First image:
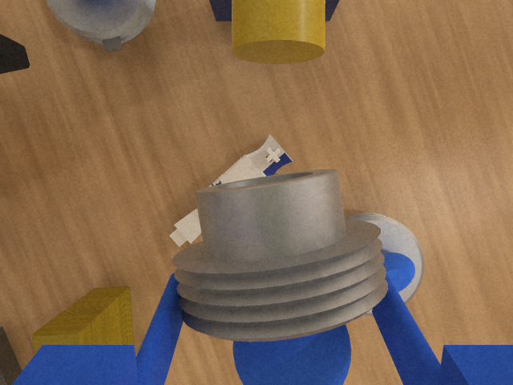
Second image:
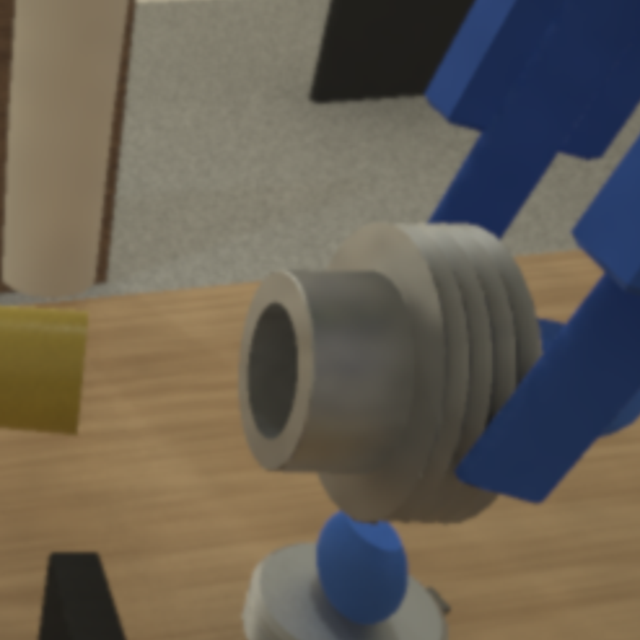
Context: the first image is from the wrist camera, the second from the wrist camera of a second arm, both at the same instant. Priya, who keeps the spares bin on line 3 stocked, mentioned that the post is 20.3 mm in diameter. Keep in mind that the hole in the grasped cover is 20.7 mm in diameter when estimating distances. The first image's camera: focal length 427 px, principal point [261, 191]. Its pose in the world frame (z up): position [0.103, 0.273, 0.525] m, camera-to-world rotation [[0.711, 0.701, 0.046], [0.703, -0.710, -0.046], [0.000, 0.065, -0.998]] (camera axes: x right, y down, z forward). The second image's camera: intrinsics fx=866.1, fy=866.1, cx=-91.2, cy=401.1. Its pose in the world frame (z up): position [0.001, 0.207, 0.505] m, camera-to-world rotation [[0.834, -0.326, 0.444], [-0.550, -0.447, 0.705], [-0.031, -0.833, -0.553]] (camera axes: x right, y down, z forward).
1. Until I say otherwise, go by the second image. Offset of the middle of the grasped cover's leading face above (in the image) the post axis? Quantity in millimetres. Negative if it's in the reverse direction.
2.8
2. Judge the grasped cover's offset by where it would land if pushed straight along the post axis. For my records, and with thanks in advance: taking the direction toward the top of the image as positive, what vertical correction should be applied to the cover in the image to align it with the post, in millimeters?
-2.8 mm
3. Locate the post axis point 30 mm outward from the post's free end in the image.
[278, 389]
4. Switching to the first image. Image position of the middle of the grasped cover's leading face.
[265, 179]
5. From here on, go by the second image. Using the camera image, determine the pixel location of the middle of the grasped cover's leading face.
[270, 371]
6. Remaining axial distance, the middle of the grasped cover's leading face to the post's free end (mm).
27.6 mm
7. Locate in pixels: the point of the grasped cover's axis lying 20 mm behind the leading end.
[407, 374]
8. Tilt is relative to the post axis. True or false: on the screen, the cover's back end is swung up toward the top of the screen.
True
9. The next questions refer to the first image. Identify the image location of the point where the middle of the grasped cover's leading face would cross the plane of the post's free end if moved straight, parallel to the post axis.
[265, 47]
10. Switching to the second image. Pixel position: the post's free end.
[83, 373]
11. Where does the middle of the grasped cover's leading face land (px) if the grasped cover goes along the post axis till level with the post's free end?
[84, 356]
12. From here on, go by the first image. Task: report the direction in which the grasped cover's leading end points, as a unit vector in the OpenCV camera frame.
[-0.15, -0.98, -0.09]
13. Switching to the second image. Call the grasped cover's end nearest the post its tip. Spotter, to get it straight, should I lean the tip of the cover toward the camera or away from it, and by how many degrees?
Away from the camera, 8°
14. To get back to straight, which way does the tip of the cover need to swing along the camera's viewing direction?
Away from the camera
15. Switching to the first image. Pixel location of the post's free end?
[278, 53]
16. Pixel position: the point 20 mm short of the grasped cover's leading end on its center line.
[279, 271]
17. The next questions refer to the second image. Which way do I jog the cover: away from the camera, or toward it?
away
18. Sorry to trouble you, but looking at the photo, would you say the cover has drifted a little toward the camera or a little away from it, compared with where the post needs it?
toward
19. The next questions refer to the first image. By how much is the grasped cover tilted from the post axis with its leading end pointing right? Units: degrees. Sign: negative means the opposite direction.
-9
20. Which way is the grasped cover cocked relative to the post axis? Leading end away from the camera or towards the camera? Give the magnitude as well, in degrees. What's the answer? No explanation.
2° towards
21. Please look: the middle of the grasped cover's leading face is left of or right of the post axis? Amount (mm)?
2.6 mm left
